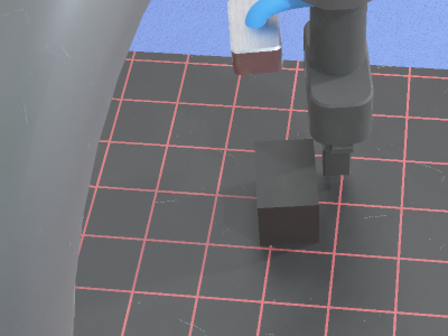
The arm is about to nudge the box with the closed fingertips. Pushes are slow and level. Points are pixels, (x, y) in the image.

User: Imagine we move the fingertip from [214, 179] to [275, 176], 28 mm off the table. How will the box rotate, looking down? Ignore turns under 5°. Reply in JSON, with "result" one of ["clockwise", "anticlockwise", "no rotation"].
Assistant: {"result": "clockwise"}

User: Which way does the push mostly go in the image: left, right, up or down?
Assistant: right
